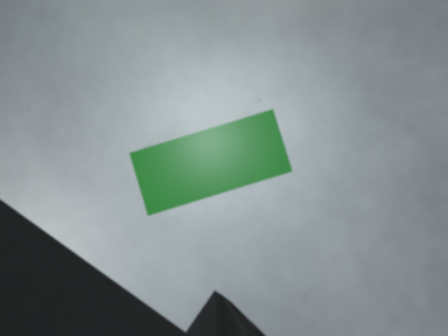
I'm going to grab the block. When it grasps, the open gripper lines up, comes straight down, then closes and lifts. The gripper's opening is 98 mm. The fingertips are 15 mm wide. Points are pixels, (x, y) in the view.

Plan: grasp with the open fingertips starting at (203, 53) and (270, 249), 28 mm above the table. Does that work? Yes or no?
No
